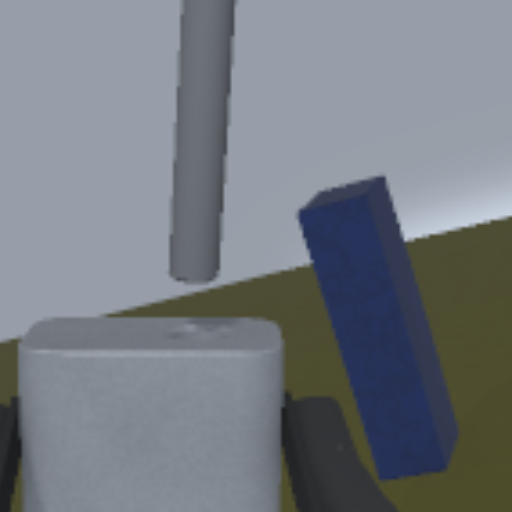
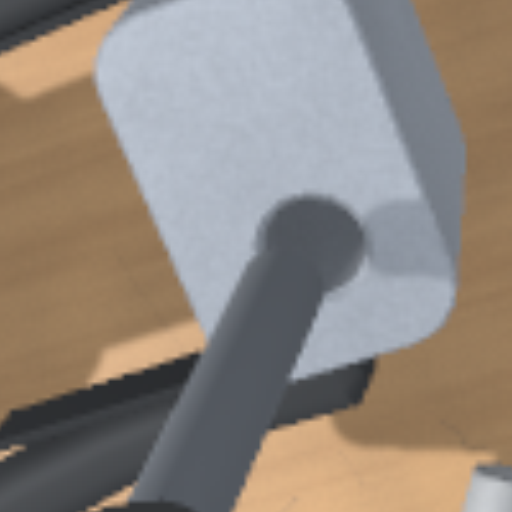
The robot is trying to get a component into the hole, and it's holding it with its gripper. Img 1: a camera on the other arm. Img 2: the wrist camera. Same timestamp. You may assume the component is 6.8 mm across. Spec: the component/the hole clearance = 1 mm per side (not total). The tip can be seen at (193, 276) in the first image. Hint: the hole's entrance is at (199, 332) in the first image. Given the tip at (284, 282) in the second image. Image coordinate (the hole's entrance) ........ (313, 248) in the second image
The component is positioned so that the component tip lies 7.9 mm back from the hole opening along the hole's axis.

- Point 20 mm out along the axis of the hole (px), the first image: (199, 186)
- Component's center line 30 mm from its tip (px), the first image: (205, 55)
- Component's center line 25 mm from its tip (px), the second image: (203, 457)
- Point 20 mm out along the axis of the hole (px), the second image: (286, 350)
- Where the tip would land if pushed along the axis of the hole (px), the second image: (295, 245)
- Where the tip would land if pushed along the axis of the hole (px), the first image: (193, 334)
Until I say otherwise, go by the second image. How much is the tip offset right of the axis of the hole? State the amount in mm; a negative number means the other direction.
-1.6
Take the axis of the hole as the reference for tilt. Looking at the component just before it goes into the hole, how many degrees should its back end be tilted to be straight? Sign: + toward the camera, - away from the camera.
+7°
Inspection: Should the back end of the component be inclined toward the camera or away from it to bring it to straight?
The back end should be inclined 7° toward the camera.
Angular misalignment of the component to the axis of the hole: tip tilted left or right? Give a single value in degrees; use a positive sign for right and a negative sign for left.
5
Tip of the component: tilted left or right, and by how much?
Right by 5°
